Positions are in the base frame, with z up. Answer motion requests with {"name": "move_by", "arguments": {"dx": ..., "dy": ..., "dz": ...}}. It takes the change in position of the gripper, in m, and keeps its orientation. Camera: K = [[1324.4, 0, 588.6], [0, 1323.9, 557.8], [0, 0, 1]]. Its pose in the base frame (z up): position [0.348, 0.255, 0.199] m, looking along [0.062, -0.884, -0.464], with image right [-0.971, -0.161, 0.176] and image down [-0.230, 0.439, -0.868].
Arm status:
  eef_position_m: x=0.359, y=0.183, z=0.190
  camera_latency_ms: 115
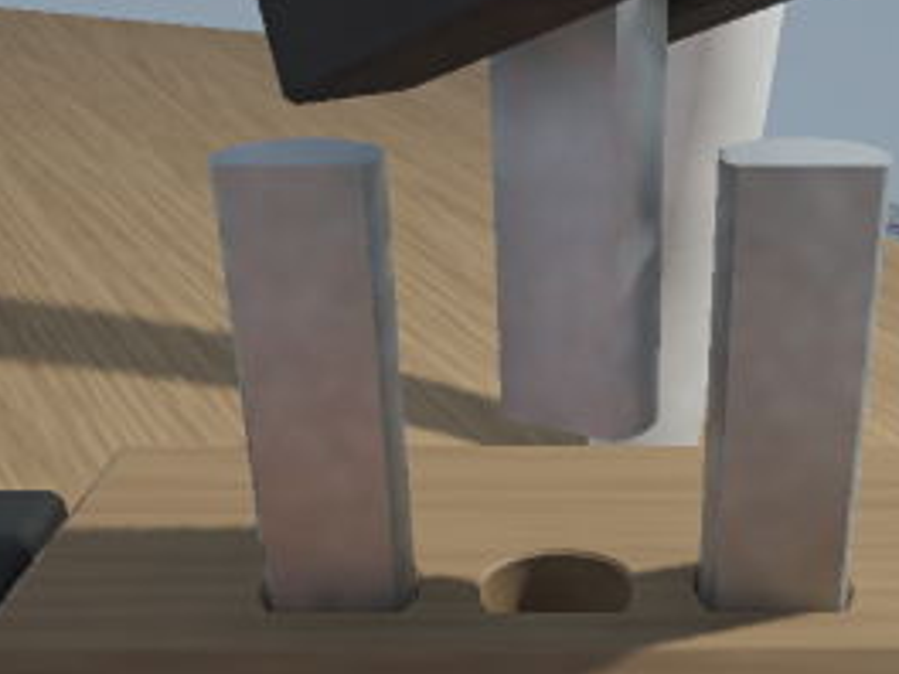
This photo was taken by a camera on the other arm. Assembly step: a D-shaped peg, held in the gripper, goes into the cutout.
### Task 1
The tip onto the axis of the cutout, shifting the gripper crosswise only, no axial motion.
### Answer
{"name": "move_by", "arguments": {"dx": 0.001, "dy": 0.000, "dz": 0.000}}

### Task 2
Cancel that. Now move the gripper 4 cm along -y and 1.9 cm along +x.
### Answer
{"name": "move_by", "arguments": {"dx": 0.019, "dy": -0.040, "dz": 0.000}}
